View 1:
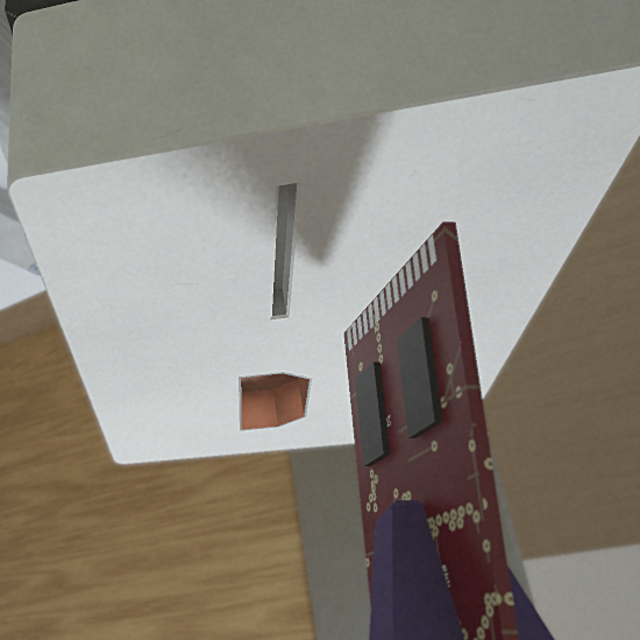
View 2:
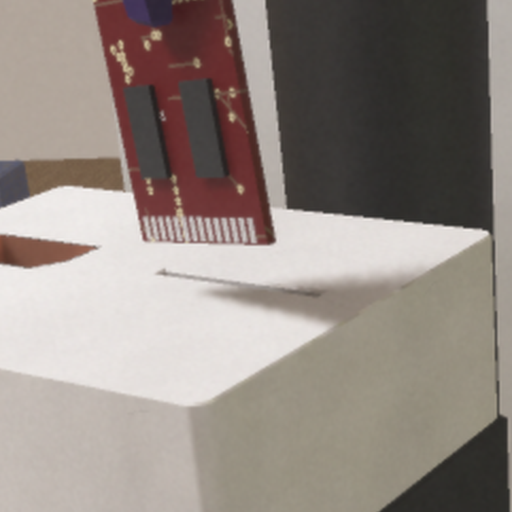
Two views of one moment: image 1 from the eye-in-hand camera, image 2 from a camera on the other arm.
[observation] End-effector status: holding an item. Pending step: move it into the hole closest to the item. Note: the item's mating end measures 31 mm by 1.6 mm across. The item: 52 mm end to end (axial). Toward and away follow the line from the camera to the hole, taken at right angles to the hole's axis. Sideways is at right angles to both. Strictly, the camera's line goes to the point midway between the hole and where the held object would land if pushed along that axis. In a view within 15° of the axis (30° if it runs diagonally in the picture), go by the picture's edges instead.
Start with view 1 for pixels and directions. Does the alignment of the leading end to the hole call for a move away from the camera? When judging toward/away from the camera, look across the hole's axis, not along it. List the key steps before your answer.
View 1: leading end at (391, 284), hole at (283, 259)
View 2: leading end at (206, 242), hole at (238, 282)
Let g be the gap along the axis, d the offset away from view 1's camera, and s the offset to the right in view 1
s ≈ 13.8 mm
In view 1 it looks 6.6 mm out along the axis: 0.8 g + 0.6 d - 0.04 s = 6.6
In view 2 it looks -4.0 mm across the axis (right is positive): -0.89 d - 0.46 s = -4.0
Solving: g = 10.9 mm, d = -2.6 mm
Answer: yes

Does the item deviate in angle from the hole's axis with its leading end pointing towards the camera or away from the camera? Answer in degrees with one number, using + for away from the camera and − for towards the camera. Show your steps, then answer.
Leading end at (391, 284)
30 mm back along its center line: (416, 493)
If it were straight, that would be at (437, 482)
The difference has a component of 10.4 px away from the camera
At about 2.7 px/mm, that's 10.4 / 2.7 = 3.9 mm
Its rear end leans asin(3.9 / 30) = 7° that way, so its leading end points towards the camera
Answer: -7

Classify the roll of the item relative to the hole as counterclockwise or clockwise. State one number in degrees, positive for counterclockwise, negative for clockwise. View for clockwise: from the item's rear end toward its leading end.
-14

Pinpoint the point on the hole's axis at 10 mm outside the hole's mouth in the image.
(291, 312)

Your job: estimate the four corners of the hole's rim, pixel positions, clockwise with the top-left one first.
(279, 187), (297, 184), (286, 316), (272, 318)

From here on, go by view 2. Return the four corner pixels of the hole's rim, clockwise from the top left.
(156, 273), (165, 269), (325, 291), (316, 296)

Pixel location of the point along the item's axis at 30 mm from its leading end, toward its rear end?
(166, 35)

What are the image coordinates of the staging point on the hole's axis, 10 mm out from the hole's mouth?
(231, 221)

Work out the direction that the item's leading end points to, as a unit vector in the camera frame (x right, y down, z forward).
[0.17, 0.94, 0.30]

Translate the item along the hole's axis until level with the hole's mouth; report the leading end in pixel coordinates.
(214, 312)

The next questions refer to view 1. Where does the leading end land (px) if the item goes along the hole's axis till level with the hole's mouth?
(377, 223)

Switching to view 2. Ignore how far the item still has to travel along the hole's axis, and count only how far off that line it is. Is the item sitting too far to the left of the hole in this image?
Yes

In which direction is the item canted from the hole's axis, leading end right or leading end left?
right

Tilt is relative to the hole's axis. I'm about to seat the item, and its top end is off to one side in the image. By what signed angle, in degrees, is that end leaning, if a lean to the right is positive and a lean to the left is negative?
-4°

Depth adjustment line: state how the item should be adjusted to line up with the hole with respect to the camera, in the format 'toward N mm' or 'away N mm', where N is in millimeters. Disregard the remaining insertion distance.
away 13.4 mm

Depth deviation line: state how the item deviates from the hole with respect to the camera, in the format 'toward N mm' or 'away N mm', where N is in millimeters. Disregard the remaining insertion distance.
toward 13.4 mm
